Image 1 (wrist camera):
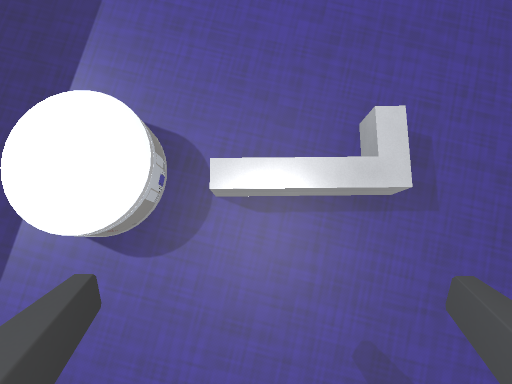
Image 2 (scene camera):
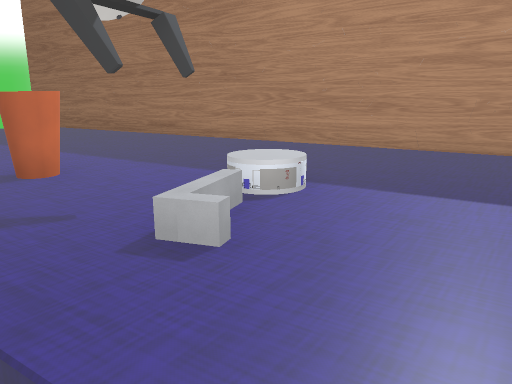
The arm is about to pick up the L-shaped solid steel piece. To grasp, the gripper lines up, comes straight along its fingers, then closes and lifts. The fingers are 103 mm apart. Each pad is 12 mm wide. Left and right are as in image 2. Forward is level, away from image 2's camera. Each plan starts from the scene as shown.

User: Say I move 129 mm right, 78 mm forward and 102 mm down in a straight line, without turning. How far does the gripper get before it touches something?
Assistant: About 142 mm

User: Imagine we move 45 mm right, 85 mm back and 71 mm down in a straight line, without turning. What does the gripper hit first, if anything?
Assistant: Nothing

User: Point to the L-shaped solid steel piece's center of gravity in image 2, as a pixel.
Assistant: (204, 203)

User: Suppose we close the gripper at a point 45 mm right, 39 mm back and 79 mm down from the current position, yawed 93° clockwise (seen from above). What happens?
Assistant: The fingers miss it, and close on air.

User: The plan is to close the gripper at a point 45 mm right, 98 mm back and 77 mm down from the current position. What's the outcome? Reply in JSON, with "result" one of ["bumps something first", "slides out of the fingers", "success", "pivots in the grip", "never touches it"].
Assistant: {"result": "never touches it"}

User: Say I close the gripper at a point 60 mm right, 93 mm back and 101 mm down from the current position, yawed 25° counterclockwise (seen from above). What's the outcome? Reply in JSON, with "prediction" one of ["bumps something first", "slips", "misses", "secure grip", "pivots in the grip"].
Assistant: {"prediction": "bumps something first"}

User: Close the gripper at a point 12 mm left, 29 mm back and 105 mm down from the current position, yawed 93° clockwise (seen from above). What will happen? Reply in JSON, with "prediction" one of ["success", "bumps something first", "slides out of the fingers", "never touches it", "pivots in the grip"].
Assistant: {"prediction": "bumps something first"}

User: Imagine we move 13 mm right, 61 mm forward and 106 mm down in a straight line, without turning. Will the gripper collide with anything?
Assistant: No.

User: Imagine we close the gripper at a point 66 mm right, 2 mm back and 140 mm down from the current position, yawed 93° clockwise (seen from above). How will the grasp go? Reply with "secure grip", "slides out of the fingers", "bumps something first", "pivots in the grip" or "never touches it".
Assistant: bumps something first

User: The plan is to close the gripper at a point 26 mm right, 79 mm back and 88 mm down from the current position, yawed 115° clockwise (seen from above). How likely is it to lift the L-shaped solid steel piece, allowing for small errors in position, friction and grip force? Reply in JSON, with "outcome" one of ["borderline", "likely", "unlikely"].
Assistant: {"outcome": "borderline"}

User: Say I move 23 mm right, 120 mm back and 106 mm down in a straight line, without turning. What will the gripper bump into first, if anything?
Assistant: The L-shaped solid steel piece

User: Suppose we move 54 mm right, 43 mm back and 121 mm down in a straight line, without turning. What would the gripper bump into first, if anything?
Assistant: The L-shaped solid steel piece
